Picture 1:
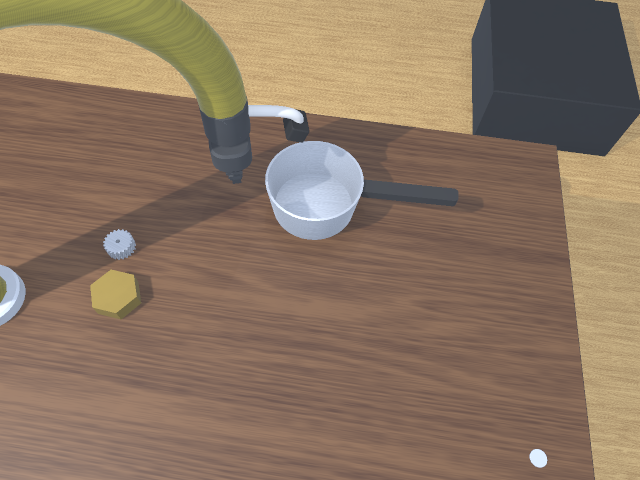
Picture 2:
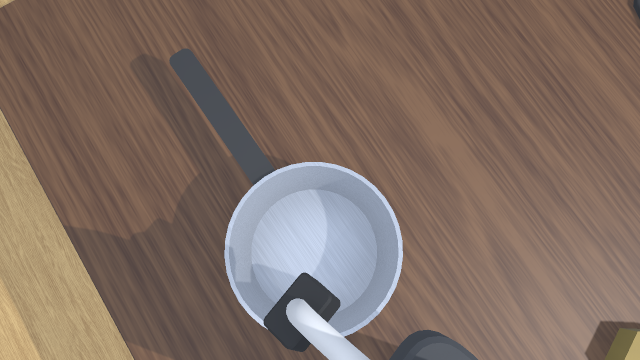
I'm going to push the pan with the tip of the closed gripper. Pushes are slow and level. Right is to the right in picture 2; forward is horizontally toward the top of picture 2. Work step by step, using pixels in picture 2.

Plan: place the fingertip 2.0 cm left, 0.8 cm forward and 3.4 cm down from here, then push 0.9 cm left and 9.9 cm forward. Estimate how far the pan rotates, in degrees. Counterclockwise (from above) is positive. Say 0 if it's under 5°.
Center of mass: (308, 242)
Path: (363, 353) to (351, 241)
Looking along the push, its line passes 4.0 cm right of the center of mass.
Pushing on the right turns it counterclockwise.
Answer: 36
